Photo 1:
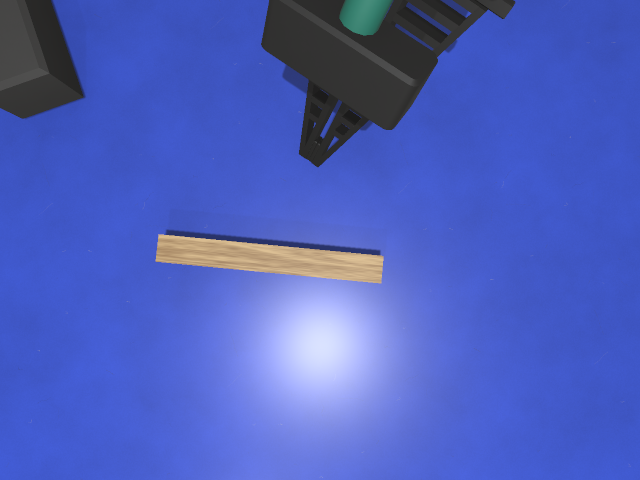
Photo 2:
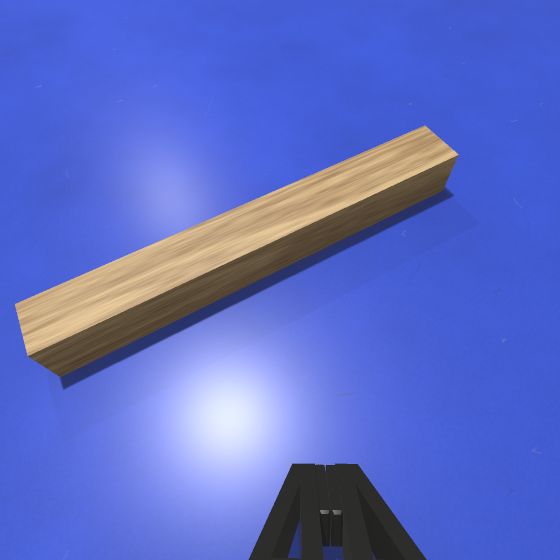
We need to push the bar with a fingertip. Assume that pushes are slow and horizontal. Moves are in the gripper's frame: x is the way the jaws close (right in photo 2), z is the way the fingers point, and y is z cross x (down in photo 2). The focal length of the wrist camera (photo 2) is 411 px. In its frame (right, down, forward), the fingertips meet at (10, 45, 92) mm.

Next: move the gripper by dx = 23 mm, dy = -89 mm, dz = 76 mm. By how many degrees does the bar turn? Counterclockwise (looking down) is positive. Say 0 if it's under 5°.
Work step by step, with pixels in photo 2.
The push goes from (324, 479) to (373, 130).
In photo 2, it goes mostly up.
The center of mass is at (260, 238). Projected to the push's height, it's at (261, 245).
The push's line passes right of the center of mass.
Pushing up, right of the center of mass, turns it counterclockwise.
Answer: 23

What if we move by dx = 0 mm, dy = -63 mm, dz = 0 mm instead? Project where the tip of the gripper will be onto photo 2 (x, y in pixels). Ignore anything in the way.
(327, 194)
